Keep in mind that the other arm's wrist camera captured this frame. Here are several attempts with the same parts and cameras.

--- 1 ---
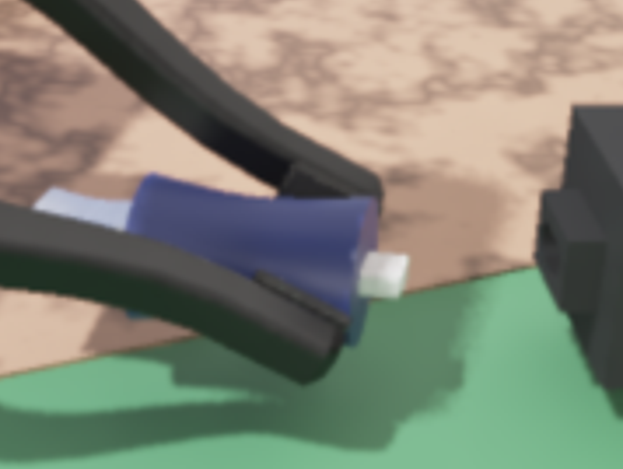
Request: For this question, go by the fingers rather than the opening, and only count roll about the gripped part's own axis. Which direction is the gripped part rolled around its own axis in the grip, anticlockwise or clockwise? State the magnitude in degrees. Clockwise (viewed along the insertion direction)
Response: 17 degrees anticlockwise
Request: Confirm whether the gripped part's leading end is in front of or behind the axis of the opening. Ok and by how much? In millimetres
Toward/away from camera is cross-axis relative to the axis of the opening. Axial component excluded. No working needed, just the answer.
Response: 3.9 mm in front
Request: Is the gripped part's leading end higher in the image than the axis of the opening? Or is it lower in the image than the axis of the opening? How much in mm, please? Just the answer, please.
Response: 3.4 mm lower
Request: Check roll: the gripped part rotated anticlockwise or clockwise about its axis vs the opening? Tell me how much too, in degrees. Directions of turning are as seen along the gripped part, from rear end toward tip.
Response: 7 degrees anticlockwise
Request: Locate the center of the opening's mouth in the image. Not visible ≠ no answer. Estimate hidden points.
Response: x=549, y=250
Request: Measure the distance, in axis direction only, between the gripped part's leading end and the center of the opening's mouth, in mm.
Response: 22.4

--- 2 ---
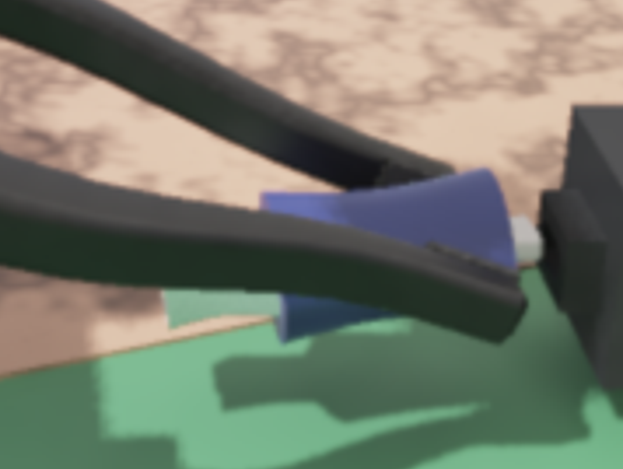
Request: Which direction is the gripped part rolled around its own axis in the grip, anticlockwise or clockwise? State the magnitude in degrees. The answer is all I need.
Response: 4 degrees anticlockwise
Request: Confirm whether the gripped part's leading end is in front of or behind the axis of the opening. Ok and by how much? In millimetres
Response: 3.4 mm in front
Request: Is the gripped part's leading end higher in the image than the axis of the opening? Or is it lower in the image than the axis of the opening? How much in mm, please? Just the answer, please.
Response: 2.0 mm higher
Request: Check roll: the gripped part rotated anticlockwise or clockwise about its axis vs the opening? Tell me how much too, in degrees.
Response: 4 degrees anticlockwise
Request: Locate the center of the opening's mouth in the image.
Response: x=549, y=250
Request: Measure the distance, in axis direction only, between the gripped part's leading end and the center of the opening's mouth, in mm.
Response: 3.5
